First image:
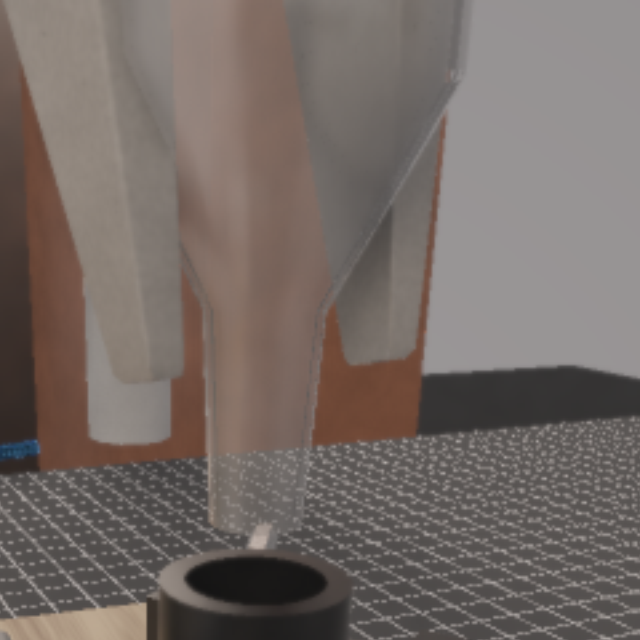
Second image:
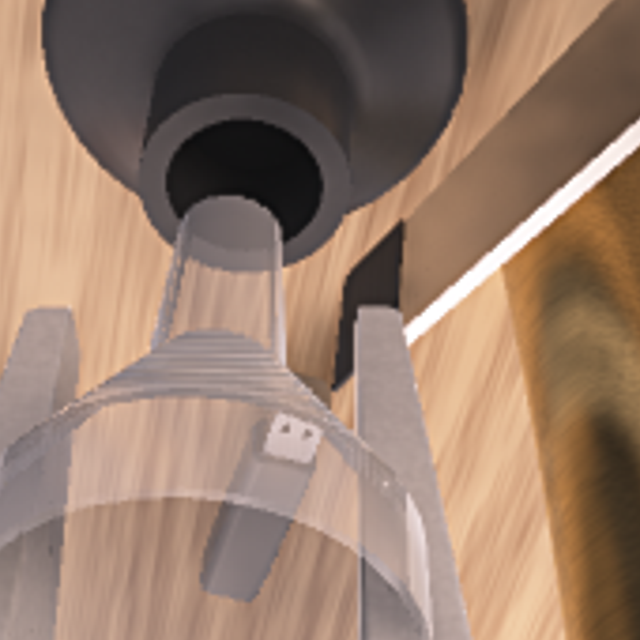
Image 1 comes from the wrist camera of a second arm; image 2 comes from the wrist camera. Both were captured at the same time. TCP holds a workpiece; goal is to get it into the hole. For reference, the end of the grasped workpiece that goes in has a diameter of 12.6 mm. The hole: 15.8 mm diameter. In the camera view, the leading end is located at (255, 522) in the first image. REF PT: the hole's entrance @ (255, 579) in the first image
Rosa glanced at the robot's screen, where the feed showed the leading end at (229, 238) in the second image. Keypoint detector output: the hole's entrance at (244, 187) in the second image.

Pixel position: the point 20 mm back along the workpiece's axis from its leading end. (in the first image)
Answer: (263, 334)

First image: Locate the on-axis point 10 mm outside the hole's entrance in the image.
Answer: (259, 490)

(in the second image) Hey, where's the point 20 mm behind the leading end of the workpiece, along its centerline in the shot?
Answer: (216, 368)

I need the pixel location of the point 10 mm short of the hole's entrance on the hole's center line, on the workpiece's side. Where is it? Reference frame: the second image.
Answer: (239, 244)

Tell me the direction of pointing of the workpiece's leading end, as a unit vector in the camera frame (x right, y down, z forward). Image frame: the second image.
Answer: [0.01, -0.61, 0.80]

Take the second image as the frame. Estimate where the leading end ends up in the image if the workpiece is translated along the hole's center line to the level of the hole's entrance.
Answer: (232, 205)

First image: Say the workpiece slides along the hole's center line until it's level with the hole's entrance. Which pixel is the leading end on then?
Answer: (253, 571)

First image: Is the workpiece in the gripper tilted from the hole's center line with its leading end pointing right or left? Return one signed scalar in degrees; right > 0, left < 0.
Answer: 0

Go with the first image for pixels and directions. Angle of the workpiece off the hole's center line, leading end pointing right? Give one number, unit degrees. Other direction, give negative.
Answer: 0

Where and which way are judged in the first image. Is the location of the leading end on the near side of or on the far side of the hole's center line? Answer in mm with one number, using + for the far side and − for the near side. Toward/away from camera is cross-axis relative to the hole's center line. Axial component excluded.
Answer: +2.6

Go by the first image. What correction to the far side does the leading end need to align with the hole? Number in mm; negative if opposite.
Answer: -2.6
